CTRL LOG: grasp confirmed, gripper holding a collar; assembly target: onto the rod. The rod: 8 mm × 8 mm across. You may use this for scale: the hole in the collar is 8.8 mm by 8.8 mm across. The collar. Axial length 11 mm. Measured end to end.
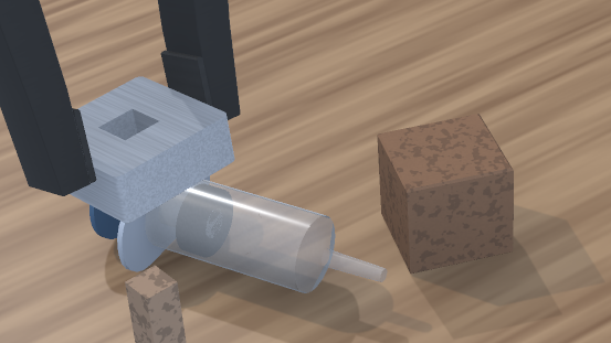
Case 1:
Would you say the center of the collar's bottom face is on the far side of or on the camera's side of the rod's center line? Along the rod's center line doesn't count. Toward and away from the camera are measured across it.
far side
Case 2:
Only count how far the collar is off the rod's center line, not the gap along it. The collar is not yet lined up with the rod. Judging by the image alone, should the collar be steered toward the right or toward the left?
Toward the left
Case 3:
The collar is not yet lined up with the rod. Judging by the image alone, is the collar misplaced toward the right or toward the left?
Toward the right
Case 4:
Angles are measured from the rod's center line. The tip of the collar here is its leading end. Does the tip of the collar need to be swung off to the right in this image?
No.
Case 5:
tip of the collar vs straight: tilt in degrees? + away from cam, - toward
-5°
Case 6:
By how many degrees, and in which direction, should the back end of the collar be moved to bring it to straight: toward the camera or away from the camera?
5°, toward the camera
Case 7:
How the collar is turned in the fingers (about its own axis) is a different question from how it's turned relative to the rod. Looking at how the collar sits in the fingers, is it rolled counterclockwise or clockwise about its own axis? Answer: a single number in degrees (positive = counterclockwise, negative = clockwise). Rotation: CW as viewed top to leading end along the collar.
-1
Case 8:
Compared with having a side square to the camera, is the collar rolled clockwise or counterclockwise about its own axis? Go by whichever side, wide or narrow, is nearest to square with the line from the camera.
counterclockwise
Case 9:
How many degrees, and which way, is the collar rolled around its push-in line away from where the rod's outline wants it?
3° counterclockwise.
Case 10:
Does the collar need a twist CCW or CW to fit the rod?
It needs a 3° twist CW.
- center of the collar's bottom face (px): [139, 170]
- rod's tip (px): [151, 281]
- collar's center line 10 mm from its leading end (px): [129, 128]
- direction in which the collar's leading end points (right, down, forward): [0.12, 0.84, 0.53]
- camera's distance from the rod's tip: 37.2 cm
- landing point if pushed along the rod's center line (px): [156, 279]
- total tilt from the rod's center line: 6°
